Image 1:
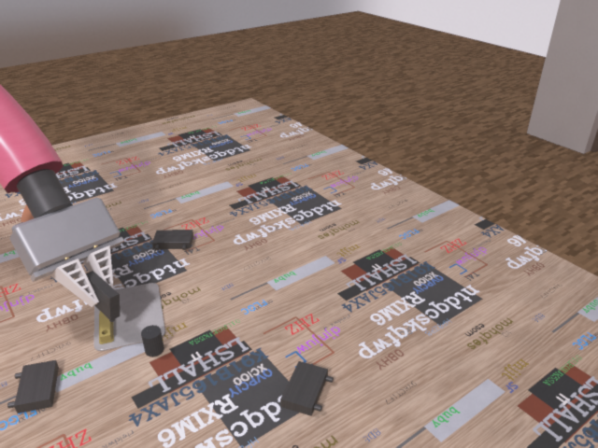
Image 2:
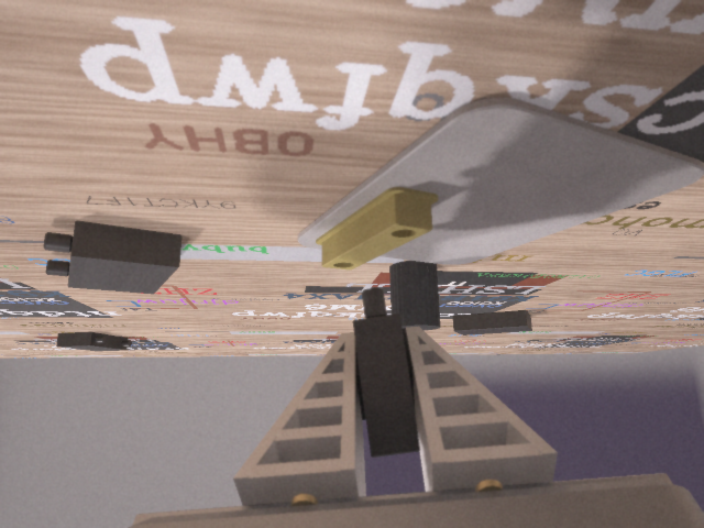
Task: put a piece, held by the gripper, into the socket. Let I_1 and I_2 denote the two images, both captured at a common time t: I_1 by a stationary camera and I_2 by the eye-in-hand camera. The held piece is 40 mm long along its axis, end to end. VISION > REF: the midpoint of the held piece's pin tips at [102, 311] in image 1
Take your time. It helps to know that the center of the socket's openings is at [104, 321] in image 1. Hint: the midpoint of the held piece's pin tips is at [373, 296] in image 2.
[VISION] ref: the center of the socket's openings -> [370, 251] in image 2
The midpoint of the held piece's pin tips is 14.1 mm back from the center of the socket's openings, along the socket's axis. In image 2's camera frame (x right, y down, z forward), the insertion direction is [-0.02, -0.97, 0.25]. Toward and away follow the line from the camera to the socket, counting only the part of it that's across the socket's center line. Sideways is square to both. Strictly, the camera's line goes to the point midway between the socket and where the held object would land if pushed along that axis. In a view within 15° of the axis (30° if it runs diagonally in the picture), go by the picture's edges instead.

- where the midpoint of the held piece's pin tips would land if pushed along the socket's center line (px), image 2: [372, 251]
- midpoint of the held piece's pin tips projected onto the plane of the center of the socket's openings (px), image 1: [105, 320]
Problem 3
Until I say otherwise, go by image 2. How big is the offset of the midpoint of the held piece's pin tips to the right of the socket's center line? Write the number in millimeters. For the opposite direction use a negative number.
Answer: 0.4
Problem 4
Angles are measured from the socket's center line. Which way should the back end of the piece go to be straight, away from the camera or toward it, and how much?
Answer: Toward the camera, 5 degrees.
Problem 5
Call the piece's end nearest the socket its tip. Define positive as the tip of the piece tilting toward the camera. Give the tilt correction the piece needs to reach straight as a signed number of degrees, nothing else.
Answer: -5
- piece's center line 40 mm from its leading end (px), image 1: [101, 284]
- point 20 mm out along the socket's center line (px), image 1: [101, 308]
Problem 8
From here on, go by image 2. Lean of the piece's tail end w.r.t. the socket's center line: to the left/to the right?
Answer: right
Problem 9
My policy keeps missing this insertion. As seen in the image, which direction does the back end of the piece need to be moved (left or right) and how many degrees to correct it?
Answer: Left, 7 degrees
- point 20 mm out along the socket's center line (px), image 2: [372, 315]
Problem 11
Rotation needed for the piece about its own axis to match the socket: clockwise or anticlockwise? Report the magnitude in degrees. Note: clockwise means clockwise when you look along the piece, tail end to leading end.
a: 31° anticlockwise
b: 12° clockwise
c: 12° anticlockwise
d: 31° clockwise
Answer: d
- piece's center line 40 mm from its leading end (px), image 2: [392, 433]
